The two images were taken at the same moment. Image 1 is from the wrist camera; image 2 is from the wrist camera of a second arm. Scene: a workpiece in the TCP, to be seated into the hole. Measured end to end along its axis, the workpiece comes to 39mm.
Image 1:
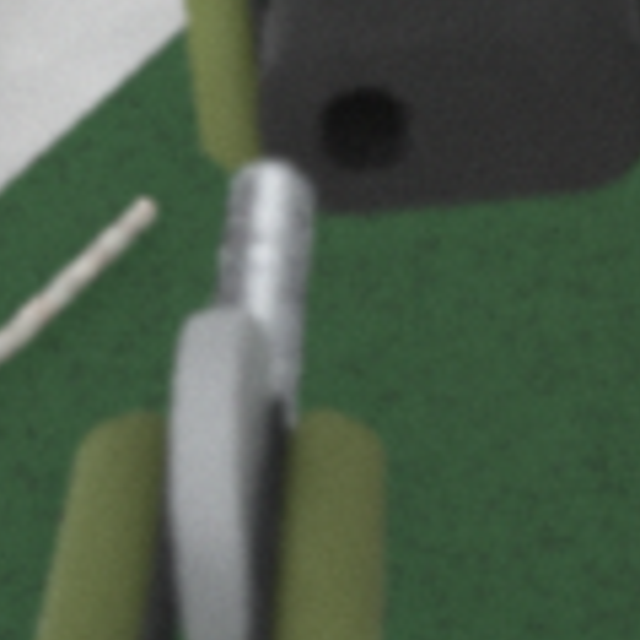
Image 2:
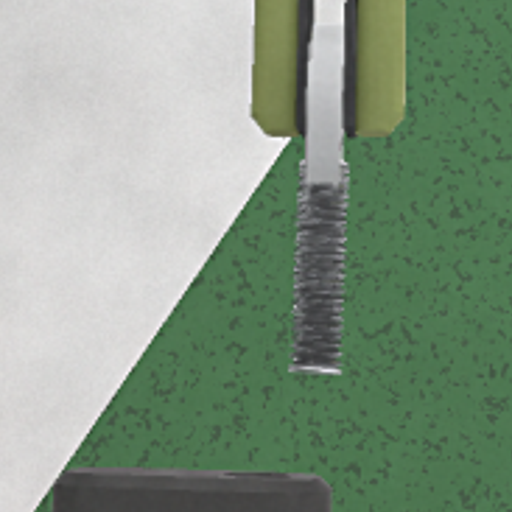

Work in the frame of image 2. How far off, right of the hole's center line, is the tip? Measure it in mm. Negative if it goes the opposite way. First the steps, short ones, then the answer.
Tip at x=315, y=373, hole at x=256, y=475
Gap along the axis ≈ 10.8 mm
Pushed straight in, it lands at x=312, y=477
Its miss has a component of 56.7 px right
Scale that way ≈ 9.43 px/mm
Offset = 56.7 / 9.43 = 6.0 mm
Final answer: 6.0
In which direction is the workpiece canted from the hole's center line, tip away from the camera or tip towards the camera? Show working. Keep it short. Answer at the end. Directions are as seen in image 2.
If it were straight, the workpiece would be seen about 91° from end-on
It's seen about 94° from end-on
Its rear end leans 94 - 91 = 3° away from the camera, so its tip points towards the camera
Final answer: Towards
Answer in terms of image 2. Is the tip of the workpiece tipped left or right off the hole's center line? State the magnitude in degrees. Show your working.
Tip at x=315, y=373
30 mm back along its center line: x=326, y=105
If it were straight, that would be at x=321, y=101
The difference has a component of 5.5 px right
At about 8.86 px/mm, that's 5.5 / 8.86 = 0.6 mm
Its rear end leans asin(0.6 / 30) = 1° that way, so its tip points left
Final answer: Left, 1°
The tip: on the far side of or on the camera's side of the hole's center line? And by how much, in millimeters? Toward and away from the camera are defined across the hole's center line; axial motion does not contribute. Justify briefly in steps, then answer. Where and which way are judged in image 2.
Image 2: tip at x=315, y=373, hole at x=256, y=475
Image 1: tip at x=272, y=198, hole at x=365, y=131
Let g be the gap along the axis, d the offset away from image 2's camera, and s the offset to the right in image 2
s ≈ 6.0 mm
In image 2 it looks 10.7 mm out along the axis: 1.0 g + 0.06 d = 10.7
In image 1 it looks 4.6 mm out along the axis: 0.47 g + 0.86 d + 0.19 s = 4.6
Solving: g = 10.8 mm, d = -1.9 mm
Final answer: Camera's side, 1.9 mm
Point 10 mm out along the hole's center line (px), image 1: x=363, y=203
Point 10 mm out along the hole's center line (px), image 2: x=259, y=379
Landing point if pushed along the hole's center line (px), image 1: x=280, y=121
